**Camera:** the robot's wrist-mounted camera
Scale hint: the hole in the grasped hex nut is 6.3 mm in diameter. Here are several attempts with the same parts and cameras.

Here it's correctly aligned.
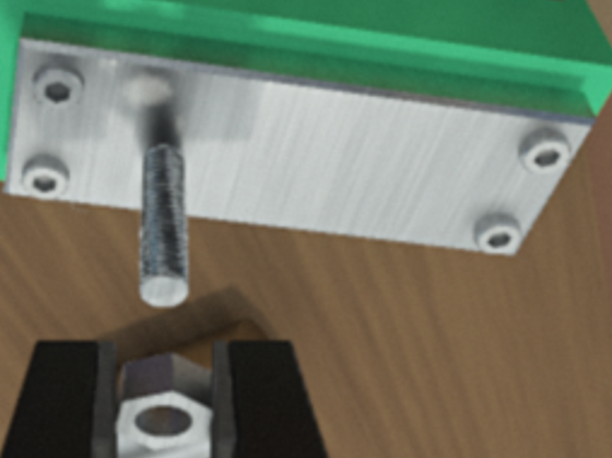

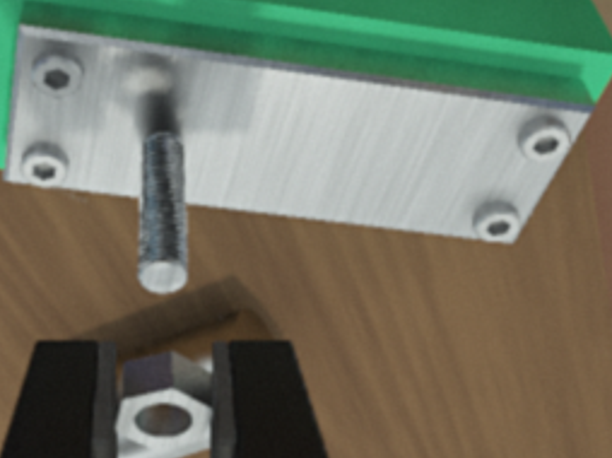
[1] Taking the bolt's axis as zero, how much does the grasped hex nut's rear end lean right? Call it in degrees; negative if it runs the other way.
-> 0
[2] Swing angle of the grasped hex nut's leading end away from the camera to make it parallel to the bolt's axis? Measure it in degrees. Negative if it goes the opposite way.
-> -3
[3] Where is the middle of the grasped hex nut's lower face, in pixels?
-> (163, 380)
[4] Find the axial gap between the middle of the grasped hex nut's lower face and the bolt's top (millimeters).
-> 13.5

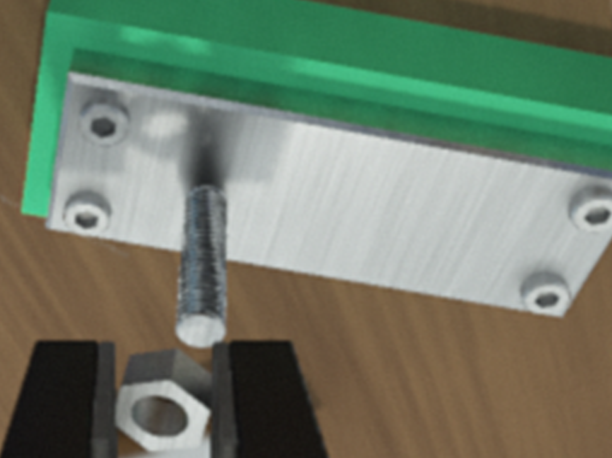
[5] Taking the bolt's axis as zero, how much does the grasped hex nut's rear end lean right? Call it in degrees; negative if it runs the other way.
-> -7
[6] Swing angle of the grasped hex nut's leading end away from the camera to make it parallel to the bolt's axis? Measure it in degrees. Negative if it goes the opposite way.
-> -7
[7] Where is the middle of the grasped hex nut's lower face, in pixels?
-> (168, 381)
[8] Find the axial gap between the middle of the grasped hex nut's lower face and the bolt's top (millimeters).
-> 8.7

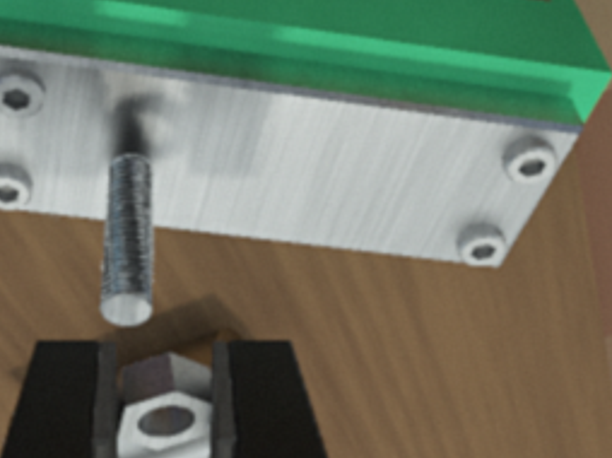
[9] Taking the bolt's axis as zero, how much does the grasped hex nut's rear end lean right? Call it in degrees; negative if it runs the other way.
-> +7
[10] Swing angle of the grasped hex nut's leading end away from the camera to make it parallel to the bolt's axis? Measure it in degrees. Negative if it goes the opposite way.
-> 0
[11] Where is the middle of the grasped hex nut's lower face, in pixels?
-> (160, 380)
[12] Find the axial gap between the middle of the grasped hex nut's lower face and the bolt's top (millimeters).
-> 7.1

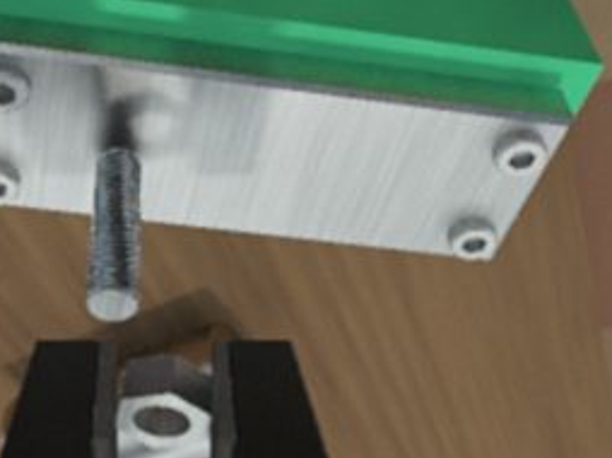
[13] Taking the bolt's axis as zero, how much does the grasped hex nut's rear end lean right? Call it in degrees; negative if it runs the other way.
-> -6
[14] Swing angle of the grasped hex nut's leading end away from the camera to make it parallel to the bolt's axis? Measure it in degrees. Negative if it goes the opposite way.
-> 0
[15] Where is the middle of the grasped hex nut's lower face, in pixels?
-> (166, 380)
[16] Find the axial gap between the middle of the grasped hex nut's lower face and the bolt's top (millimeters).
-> 7.2
